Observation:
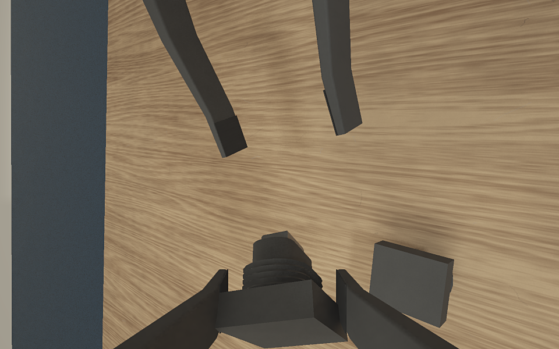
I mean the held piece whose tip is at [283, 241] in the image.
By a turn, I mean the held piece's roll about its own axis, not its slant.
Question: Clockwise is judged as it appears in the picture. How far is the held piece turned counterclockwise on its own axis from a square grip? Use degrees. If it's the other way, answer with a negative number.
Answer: 23
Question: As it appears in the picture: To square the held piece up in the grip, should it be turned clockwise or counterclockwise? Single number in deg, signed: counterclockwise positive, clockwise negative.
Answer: -23
